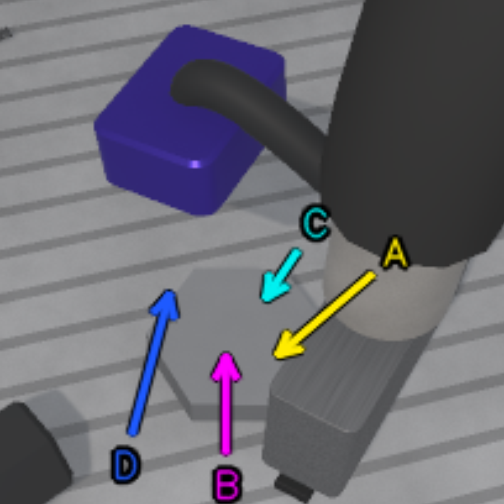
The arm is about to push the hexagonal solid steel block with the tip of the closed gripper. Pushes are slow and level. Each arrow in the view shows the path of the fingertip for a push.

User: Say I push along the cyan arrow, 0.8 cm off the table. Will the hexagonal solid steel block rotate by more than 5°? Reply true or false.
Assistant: false
